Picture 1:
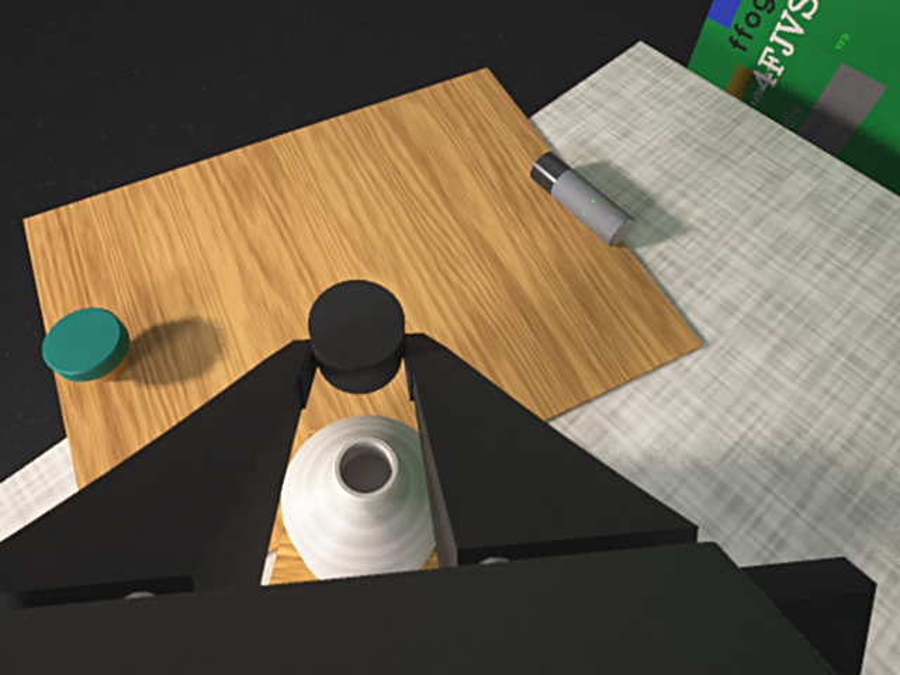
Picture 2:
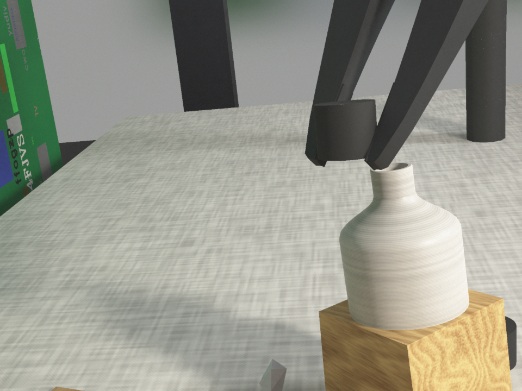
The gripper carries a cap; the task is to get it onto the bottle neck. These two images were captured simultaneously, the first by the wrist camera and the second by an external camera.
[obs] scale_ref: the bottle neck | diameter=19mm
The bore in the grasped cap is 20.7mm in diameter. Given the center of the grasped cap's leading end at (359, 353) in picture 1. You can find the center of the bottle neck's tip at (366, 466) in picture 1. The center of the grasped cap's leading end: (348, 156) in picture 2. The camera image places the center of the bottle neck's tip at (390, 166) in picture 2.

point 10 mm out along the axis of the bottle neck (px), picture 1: (365, 456)
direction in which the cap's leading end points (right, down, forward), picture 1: [-0.10, 0.39, 0.91]
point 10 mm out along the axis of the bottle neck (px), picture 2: (388, 145)
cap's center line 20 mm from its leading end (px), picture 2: (344, 108)
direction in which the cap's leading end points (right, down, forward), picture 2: [0.09, 0.98, 0.17]
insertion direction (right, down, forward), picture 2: [0.16, 0.96, 0.22]
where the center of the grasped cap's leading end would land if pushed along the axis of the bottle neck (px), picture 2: (351, 184)
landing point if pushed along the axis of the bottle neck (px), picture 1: (360, 371)
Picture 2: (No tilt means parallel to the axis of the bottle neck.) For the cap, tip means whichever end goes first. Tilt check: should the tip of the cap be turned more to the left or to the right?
right
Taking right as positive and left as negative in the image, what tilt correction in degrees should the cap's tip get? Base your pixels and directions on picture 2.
4°
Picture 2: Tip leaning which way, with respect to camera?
Toward the camera.
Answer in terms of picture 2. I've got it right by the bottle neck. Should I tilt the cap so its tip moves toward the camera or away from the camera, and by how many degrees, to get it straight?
Tip away from the camera, 3°
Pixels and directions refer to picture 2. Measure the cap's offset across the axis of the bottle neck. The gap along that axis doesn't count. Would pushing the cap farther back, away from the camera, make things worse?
No
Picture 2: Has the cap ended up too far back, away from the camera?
No
